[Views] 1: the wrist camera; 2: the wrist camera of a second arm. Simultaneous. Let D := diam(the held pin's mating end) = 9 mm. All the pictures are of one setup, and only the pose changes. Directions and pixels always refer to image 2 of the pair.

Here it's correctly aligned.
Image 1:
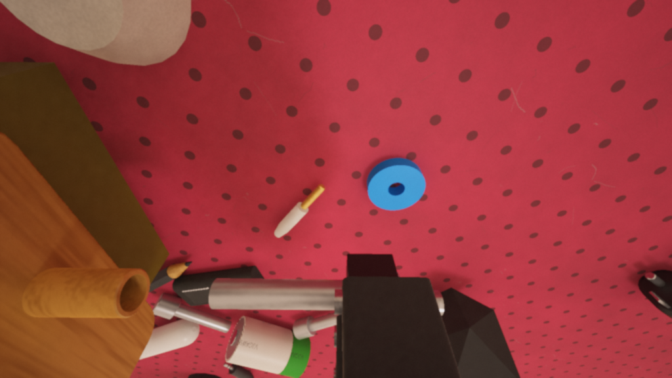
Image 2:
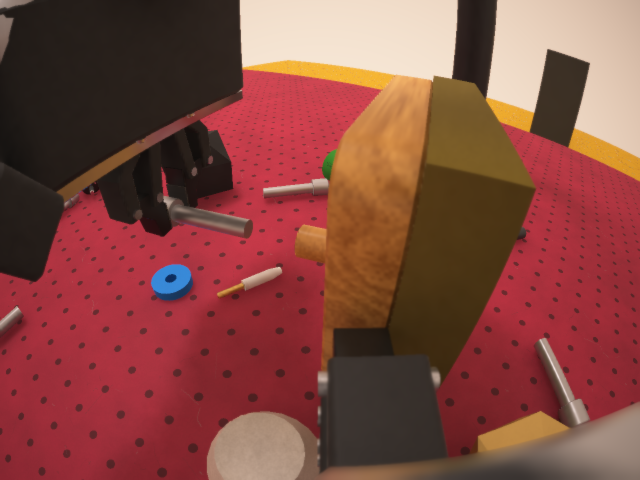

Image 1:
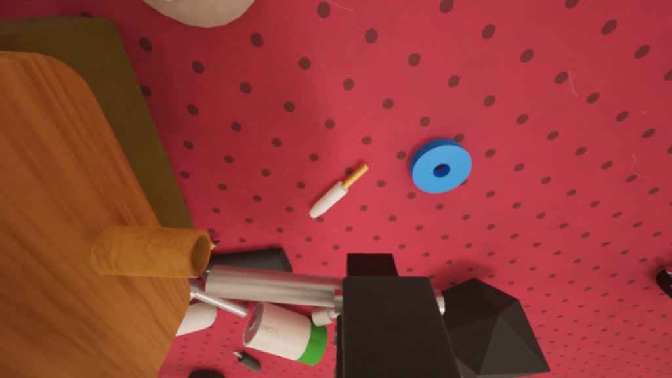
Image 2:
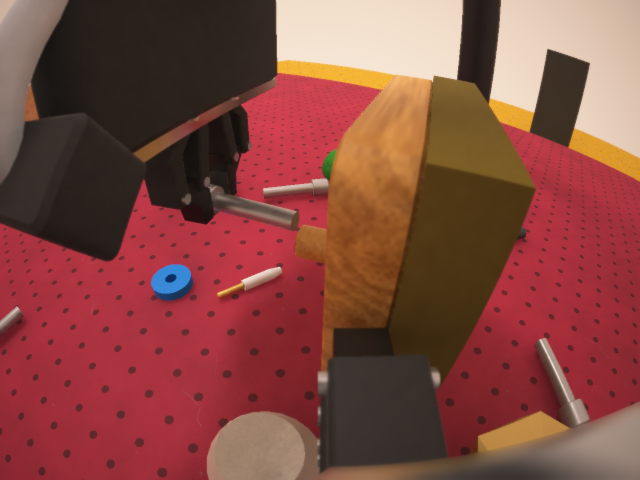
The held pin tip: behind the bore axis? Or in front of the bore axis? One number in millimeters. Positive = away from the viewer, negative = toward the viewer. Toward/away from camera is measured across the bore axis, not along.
0.7

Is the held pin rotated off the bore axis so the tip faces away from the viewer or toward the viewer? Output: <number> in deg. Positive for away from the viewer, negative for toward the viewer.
-3.0
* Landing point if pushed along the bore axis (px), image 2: [304, 223]

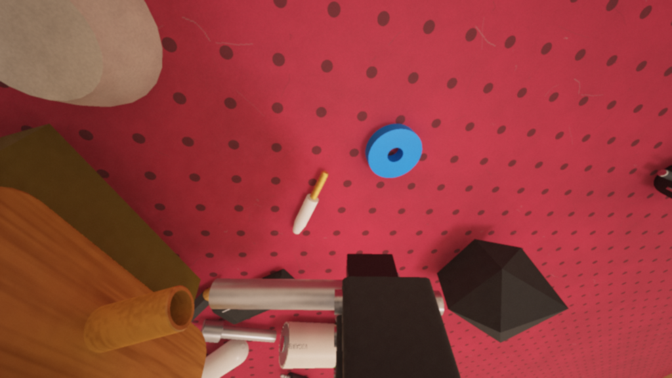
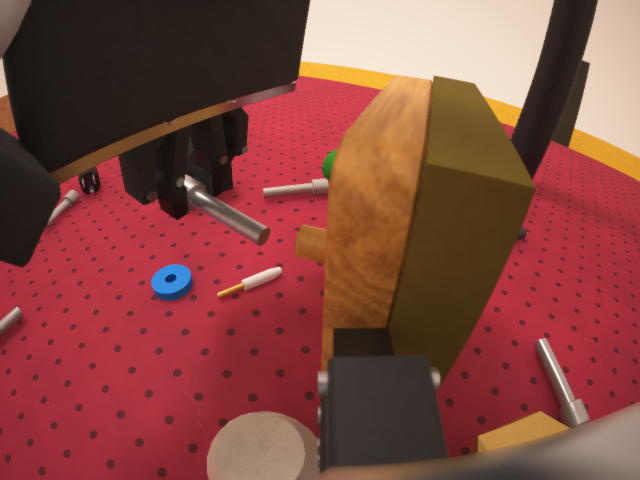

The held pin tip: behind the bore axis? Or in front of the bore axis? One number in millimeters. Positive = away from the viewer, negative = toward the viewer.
-5.2

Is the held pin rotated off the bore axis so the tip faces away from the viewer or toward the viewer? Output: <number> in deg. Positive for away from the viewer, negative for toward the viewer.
-4.2
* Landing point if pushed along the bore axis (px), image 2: [295, 244]
